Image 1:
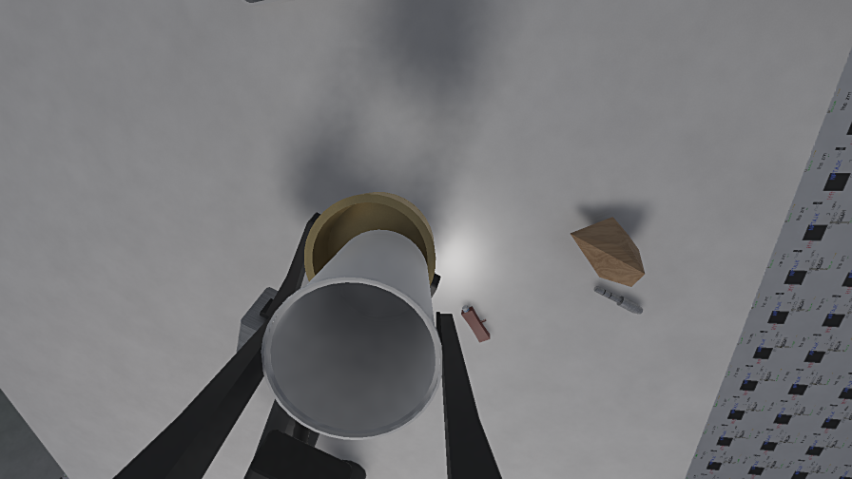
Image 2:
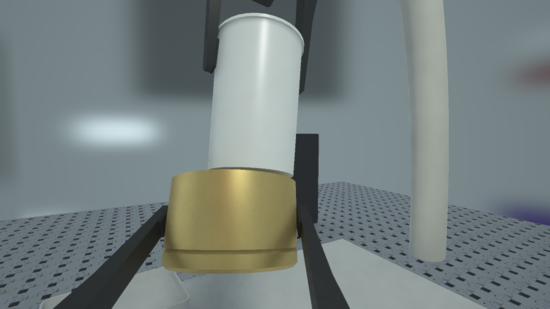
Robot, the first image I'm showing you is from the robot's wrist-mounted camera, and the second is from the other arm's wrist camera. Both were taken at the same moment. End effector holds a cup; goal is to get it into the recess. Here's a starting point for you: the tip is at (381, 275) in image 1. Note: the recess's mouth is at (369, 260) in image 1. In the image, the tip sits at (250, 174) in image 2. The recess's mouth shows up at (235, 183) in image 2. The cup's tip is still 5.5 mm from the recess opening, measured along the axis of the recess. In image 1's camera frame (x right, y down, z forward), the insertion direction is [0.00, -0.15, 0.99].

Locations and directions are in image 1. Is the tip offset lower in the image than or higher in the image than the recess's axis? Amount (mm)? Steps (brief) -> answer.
Tip at (381, 275), recess at (369, 260)
Gap along the axis ≈ 5.5 mm
Pushed straight in, it lands at (382, 273)
Its miss has a component of 12.9 px down in the image
Scale that way ≈ 1.69 px/mm
Offset = 12.9 / 1.69 = 7.6 mm
Answer: 7.6 mm lower

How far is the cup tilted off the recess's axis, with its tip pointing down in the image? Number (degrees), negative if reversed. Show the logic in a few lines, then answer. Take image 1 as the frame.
Tip at (381, 275)
50 mm back along its center line: (369, 312)
If it were straight, that would be at (368, 301)
The difference has a component of 10.8 px down in the image
At about 2.18 px/mm, that's 10.8 / 2.18 = 5.0 mm
Its rear end leans asin(5.0 / 50) = 6° that way, so its tip points up in the image
Answer: -6

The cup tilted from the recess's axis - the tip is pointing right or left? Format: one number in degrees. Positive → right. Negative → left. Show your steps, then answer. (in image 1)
Tip at (381, 275)
50 mm back along its center line: (369, 312)
If it were straight, that would be at (368, 301)
The difference has a component of 0.1 px right
At about 2.26 px/mm, that's 0.1 / 2.26 = 0.0 mm
Its rear end leans asin(0.0 / 50) = 0° that way
Answer: 0
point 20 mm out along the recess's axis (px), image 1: (364, 267)
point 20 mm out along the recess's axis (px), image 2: (237, 153)
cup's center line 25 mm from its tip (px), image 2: (253, 136)
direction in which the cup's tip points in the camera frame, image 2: [-0.05, 0.98, -0.22]
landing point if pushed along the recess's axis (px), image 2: (250, 182)
